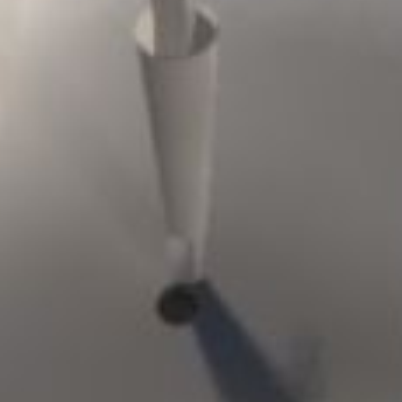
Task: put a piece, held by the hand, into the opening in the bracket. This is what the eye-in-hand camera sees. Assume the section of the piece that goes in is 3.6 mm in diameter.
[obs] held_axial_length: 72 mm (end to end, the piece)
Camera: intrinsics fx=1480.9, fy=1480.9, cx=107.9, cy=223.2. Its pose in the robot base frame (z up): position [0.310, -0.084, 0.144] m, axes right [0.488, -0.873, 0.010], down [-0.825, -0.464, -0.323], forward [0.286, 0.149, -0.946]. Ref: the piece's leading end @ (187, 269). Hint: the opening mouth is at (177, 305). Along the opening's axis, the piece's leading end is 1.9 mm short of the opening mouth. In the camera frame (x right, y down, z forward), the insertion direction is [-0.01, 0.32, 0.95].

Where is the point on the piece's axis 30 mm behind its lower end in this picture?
(177, 43)
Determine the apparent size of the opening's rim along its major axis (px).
42 px
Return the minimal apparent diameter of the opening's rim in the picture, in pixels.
40 px
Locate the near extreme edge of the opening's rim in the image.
(173, 325)
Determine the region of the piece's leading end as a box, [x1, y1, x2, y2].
[169, 254, 206, 284]
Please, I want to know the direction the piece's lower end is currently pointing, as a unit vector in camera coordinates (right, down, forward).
[0.07, 0.63, 0.78]
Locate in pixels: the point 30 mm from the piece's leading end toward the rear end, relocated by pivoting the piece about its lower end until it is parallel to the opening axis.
(211, 154)
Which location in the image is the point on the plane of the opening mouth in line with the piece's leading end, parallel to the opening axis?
(186, 275)
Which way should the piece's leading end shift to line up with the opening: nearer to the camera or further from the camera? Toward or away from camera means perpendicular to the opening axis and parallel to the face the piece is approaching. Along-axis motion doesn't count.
Nearer
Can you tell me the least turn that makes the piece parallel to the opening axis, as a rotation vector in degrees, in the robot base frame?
[14, -15, 0]
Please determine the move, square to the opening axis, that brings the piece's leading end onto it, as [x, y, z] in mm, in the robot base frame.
[-3.1, -0.7, 0.0]
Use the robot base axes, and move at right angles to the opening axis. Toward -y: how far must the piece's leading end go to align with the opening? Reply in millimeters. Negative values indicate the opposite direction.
0.7
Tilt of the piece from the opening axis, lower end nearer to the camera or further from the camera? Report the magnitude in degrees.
Nearer, 18.9°
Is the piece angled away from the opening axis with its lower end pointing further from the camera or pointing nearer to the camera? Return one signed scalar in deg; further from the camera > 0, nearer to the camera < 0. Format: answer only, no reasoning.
-18.9
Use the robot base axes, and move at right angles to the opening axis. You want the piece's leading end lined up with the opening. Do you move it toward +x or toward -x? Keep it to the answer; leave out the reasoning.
-x
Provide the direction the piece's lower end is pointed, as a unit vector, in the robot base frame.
[-0.26, -0.24, -0.94]
